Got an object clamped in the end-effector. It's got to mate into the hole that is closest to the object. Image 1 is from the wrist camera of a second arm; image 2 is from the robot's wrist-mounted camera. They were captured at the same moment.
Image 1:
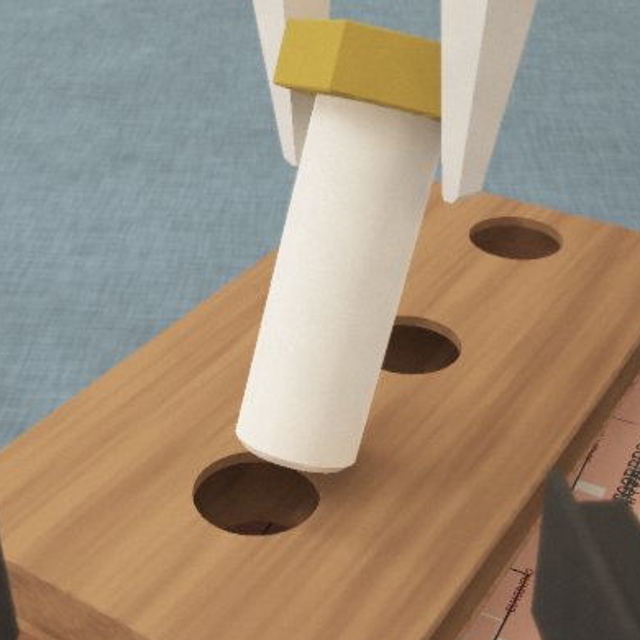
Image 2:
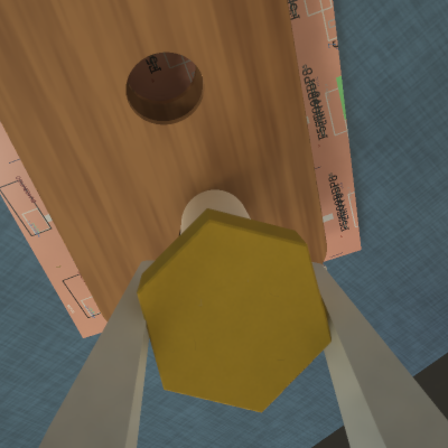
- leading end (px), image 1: (293, 453)
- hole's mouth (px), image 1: (256, 491)
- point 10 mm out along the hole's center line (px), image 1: (255, 456)
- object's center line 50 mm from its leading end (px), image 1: (350, 232)
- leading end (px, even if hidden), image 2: (214, 221)
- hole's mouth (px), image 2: (211, 234)
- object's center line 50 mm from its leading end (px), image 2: (223, 261)
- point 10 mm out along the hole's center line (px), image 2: (215, 250)
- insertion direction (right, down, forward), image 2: [-0.17, -0.44, 0.88]
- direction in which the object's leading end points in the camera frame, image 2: [-0.04, -0.02, 1.00]
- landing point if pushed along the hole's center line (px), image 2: (212, 214)
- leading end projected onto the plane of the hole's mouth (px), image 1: (293, 471)

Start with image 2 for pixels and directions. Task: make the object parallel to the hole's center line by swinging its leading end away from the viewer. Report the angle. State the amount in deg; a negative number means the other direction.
-26

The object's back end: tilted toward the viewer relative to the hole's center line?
yes

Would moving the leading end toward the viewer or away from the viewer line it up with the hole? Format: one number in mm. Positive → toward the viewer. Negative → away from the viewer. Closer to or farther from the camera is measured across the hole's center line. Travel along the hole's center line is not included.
-10.6

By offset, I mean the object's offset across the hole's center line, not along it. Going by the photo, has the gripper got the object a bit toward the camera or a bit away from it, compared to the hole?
A bit toward the camera, 10.6 mm.

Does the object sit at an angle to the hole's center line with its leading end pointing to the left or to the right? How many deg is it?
right, 1°

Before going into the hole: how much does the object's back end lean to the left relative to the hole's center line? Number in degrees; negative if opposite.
1

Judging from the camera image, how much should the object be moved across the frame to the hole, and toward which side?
2.7 mm toward the left

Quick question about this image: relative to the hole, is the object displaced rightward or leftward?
It's displaced rightward.

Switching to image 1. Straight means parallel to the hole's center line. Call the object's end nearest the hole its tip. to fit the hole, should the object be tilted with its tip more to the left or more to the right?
right

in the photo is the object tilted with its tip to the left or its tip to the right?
left
